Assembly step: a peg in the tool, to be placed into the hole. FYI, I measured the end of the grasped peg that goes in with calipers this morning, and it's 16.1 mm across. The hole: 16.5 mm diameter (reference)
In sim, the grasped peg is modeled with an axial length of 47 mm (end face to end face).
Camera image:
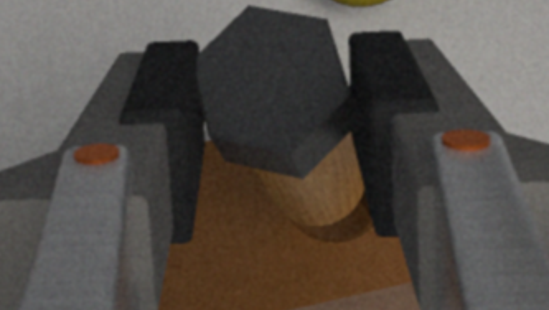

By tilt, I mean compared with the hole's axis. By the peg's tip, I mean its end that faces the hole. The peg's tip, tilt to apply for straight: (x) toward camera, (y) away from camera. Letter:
x

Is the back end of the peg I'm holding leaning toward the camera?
Yes.

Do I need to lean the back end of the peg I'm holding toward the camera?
No.

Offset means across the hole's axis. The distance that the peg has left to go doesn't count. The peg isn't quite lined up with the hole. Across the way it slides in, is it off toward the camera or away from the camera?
toward

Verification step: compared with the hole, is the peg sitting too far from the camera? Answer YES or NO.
NO

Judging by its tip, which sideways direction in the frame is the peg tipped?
Right

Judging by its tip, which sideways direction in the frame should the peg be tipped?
Left

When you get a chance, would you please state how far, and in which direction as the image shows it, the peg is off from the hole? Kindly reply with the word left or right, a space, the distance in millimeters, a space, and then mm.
left 2.7 mm

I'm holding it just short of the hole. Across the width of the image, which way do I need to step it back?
To the right.
